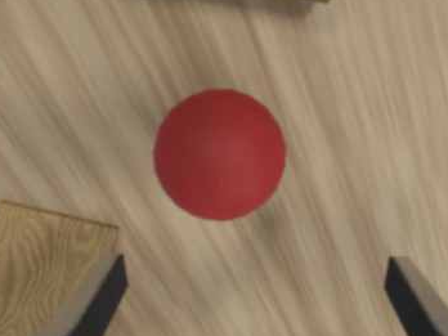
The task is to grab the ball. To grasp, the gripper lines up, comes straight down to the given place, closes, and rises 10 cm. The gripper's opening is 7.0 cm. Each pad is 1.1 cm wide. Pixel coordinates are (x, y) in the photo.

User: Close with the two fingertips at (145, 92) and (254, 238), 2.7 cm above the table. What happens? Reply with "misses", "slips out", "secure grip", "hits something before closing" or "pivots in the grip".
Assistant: secure grip
